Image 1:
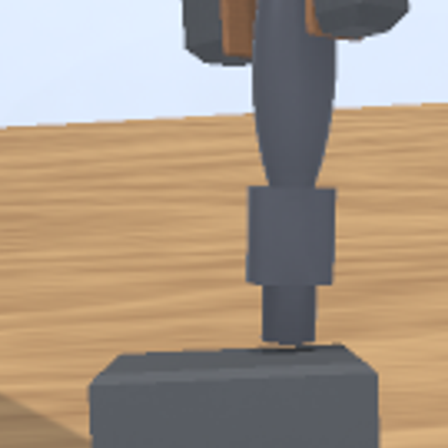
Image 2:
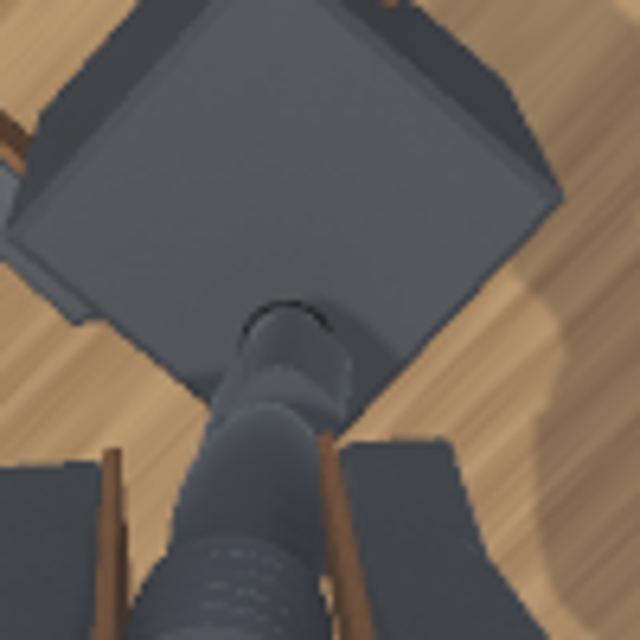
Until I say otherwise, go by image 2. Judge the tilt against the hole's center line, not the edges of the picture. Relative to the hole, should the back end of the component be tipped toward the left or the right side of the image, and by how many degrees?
Toward the right side, 5.5 degrees

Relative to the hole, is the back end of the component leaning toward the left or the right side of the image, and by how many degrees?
Toward the left side, 5.5 degrees
